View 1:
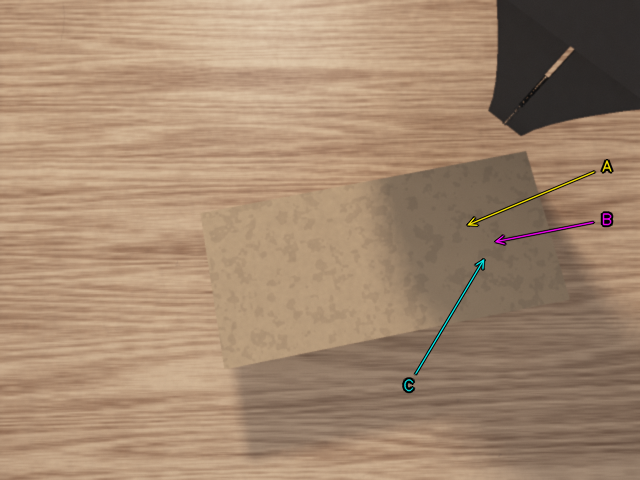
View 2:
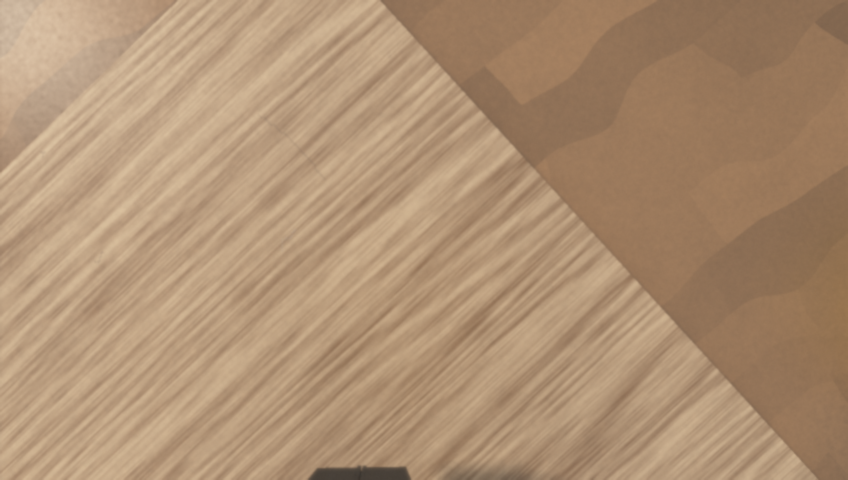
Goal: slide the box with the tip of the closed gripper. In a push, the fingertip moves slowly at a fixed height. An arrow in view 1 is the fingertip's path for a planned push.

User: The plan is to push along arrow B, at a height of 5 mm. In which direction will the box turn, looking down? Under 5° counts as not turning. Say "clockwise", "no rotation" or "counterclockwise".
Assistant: no rotation
